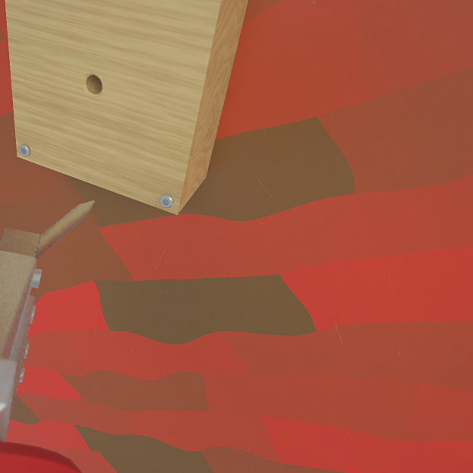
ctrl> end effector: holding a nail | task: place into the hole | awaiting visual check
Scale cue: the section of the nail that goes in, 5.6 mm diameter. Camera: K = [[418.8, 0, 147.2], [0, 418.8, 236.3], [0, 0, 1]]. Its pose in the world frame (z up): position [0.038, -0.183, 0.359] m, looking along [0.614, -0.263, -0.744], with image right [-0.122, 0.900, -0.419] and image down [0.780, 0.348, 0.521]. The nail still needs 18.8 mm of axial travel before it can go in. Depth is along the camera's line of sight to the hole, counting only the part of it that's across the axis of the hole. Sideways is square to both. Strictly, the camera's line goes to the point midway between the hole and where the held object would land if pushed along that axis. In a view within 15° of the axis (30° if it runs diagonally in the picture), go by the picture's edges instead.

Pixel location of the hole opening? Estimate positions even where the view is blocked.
(92,85)
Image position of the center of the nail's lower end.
(93,201)
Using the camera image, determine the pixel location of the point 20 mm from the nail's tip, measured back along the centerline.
(66,224)
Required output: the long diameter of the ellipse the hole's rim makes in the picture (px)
20
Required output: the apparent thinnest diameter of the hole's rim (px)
15
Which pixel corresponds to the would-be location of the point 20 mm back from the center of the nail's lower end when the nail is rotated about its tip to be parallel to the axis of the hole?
(65,226)
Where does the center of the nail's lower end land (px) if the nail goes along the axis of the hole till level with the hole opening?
(115,181)
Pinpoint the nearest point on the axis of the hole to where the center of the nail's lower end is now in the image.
(65,98)
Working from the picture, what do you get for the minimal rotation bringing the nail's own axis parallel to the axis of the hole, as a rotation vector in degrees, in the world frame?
[0, 3, 0]
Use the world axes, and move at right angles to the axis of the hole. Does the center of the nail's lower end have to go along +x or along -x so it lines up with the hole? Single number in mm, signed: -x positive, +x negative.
38.7
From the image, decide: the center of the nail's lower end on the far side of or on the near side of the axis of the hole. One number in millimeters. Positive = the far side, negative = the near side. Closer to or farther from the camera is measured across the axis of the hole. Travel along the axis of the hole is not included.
17.8
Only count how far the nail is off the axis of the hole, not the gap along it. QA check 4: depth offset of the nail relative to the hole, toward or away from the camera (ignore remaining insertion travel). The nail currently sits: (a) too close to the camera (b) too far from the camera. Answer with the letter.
b
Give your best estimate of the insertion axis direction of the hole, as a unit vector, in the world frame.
[0.00, 0.00, -1.00]
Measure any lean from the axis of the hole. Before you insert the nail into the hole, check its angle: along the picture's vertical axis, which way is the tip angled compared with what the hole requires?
Down
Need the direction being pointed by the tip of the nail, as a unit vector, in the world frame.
[0.05, -0.01, -1.00]
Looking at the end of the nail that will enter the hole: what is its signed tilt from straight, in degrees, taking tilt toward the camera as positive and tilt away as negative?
-2.2°
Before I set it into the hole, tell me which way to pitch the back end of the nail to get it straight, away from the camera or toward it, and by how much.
Away from the camera by 2.2°
